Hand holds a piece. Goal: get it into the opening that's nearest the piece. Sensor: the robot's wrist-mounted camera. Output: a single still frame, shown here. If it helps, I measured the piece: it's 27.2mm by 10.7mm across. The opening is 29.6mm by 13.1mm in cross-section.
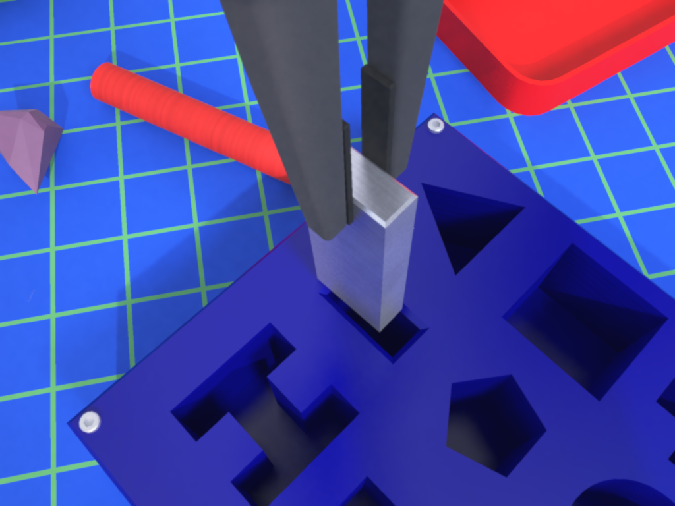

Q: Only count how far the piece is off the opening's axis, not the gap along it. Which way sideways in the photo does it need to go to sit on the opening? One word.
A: right
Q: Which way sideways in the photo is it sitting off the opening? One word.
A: left
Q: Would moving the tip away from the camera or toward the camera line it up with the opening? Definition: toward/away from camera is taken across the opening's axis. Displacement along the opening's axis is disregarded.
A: Toward
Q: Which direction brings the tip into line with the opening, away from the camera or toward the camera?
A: Toward
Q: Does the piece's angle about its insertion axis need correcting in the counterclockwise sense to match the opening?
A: No.
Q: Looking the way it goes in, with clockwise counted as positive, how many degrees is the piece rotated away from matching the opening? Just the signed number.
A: -2.0
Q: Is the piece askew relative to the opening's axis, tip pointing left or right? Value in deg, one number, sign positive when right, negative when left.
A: +2.8
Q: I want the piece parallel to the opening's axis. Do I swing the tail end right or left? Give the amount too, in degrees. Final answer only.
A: Right, 2.8°
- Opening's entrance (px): [373, 309]
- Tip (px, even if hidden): [359, 294]
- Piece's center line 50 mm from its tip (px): [356, 219]
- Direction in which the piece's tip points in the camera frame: [0.04, 0.43, 0.90]
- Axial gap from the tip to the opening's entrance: 0.8 mm
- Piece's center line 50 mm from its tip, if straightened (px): [366, 220]
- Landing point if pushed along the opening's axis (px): [359, 295]
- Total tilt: 2.8°
